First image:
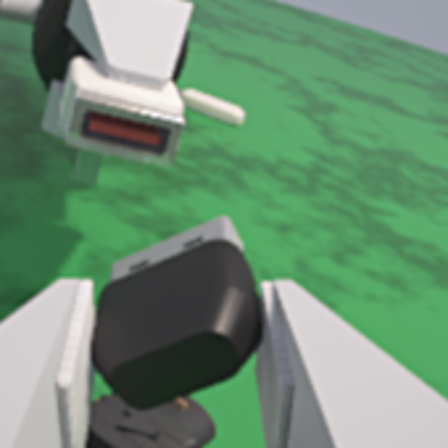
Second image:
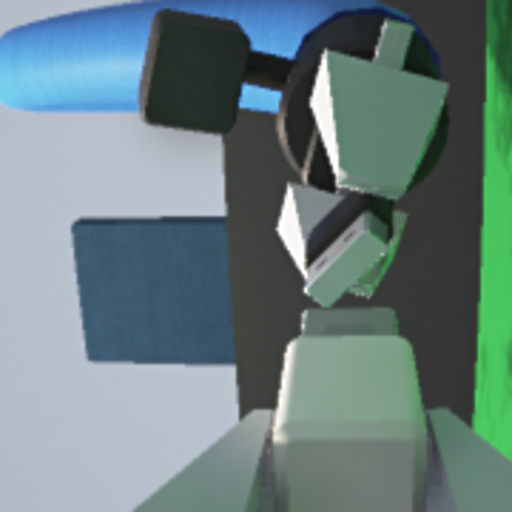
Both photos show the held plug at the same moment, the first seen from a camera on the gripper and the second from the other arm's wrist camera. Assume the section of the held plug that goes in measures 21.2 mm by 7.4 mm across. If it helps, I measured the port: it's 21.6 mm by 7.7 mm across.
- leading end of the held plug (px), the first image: [176, 257]
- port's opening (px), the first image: [125, 133]
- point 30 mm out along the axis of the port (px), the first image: [135, 181]
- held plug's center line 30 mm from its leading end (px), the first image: [175, 369]
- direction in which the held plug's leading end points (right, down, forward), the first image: [0.02, -0.32, 0.95]
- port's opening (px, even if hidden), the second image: [350, 390]
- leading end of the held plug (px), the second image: [346, 270]
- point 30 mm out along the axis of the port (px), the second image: [349, 310]
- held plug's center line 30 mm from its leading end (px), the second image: [350, 215]
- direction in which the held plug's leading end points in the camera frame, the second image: [-0.04, 0.41, -0.91]
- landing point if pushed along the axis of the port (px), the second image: [346, 413]
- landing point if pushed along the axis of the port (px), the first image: [141, 134]
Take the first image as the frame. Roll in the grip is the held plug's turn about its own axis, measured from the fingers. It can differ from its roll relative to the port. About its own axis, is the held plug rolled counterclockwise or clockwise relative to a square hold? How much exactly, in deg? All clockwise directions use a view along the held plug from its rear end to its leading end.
counterclockwise, 26.6°
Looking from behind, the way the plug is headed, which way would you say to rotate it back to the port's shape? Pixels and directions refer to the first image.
Clockwise.
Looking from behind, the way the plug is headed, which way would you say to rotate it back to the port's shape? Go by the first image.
Clockwise.
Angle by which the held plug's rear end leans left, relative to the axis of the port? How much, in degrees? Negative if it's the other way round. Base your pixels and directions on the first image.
7.8
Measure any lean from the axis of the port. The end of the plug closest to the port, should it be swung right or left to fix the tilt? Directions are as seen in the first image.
It should be swung left.
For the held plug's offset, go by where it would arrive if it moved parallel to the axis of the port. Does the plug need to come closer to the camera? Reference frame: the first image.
Yes.
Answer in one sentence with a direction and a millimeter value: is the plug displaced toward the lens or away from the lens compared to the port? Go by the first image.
It is displaced 1.3 mm away from the lens.
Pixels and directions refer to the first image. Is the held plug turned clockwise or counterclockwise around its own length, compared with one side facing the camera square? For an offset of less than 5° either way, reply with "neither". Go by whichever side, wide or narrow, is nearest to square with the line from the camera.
counterclockwise
